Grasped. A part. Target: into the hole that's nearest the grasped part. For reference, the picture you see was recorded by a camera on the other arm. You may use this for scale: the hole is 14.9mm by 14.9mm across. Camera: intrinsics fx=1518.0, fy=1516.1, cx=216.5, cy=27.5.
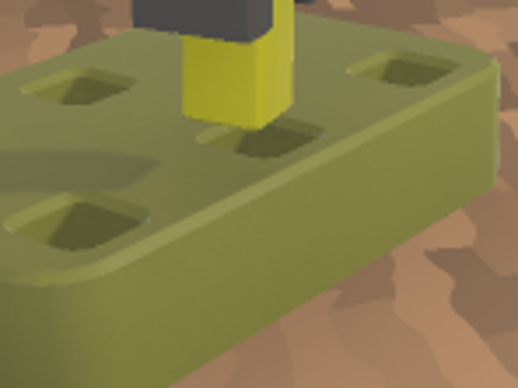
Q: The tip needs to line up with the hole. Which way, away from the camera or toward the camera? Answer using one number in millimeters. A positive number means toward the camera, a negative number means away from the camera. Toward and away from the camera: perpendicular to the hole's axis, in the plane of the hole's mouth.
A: -14
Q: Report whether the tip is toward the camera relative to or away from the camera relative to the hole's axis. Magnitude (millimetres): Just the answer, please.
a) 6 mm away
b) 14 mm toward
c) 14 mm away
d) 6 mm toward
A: b
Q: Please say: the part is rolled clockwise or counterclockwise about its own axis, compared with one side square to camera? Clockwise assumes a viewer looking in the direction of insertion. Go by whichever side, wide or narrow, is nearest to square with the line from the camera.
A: clockwise
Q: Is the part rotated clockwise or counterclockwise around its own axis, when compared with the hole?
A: counterclockwise
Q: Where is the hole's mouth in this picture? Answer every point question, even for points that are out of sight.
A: (260, 134)
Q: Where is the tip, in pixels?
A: (237, 112)
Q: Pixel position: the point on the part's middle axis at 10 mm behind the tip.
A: (238, 51)
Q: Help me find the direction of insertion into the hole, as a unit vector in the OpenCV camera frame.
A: [0.03, 0.96, 0.29]
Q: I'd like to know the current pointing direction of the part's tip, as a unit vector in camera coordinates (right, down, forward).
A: [-0.01, 0.96, 0.29]
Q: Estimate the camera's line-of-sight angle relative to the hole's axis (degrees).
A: 69 deg
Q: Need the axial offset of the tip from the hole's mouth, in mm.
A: 9 mm
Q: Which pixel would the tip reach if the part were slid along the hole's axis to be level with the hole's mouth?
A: (238, 167)
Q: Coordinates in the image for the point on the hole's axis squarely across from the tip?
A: (259, 82)
